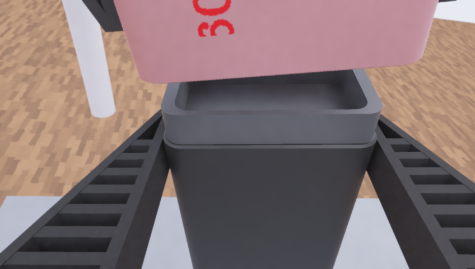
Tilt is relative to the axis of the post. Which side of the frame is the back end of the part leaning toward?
Left
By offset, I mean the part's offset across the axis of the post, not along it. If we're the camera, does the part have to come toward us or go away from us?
away from us
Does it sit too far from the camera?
No.
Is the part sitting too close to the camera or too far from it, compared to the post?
Too close
